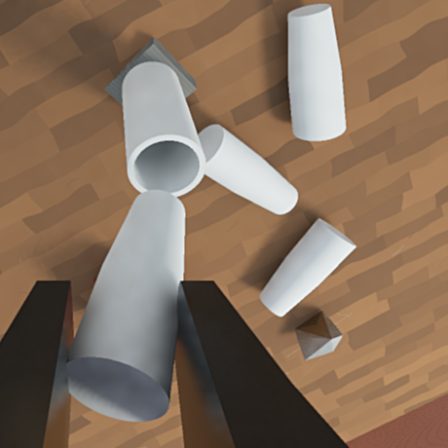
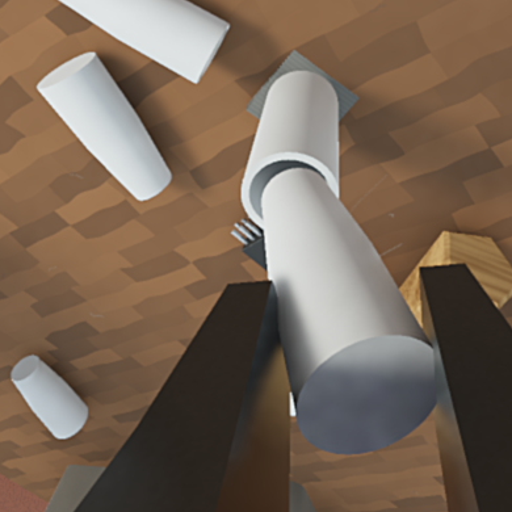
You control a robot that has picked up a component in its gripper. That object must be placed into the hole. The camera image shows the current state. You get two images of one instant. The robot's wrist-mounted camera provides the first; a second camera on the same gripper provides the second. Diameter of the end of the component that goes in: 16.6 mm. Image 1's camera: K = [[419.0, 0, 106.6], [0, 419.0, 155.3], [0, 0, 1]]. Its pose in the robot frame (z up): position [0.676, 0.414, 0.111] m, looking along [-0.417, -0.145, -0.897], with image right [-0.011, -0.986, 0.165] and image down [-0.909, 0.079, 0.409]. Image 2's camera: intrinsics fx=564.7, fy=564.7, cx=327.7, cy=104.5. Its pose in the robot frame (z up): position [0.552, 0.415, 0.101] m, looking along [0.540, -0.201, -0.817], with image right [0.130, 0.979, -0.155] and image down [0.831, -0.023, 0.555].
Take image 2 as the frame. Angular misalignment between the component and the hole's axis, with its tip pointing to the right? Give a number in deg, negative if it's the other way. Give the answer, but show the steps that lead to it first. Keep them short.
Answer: Tip at [295, 198]
30 mm back along its center line: [339, 311]
If it were straight, that would be at [281, 322]
The difference has a component of 56.2 px to the right
At about 7.44 px/mm, that's 56.2 / 7.44 = 7.6 mm
Its back end leans asin(7.6 / 30) = 15° that way, so its tip points to the left
Answer: -15
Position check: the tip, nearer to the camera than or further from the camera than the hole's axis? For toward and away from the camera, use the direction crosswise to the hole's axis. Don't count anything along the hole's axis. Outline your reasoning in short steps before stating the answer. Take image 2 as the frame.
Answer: Image 2: tip at [295, 198], hole at [290, 195]
Image 1: tip at [158, 210], hole at [166, 168]
Let g be the gap along the axis, d the offset away from image 2's camera, and s the offset to the right in image 2
s ≈ 1.2 mm
In image 2 it looks 0.4 mm out along the axis: 0.54 g + 0.84 d - 0.01 s = 0.4
In image 1 it looks 9.6 mm out along the axis: 0.6 g - 0.71 d - 0.38 s = 9.6
Solving: g = 9.8 mm, d = -5.8 mm
Answer: Nearer
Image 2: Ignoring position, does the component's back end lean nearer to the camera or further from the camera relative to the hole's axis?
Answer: Nearer
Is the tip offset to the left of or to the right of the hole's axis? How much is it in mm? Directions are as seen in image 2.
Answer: Right, 1.2 mm
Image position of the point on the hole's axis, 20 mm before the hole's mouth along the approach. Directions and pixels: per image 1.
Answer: [177, 223]
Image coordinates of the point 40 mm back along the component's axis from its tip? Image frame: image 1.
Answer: [119, 367]
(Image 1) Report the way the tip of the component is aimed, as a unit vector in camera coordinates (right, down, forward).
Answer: [0.26, -0.54, 0.80]
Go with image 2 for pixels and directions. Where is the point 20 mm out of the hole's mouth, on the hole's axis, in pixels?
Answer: [281, 259]
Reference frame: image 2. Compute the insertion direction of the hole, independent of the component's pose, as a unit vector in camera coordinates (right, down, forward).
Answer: [0.01, -0.40, 0.92]
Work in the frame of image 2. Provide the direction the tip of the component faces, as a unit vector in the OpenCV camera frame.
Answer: [-0.25, -0.36, 0.90]
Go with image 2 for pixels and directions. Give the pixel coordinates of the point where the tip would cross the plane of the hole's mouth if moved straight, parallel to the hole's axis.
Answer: [299, 171]
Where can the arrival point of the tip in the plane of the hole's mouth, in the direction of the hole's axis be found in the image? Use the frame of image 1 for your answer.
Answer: [154, 185]
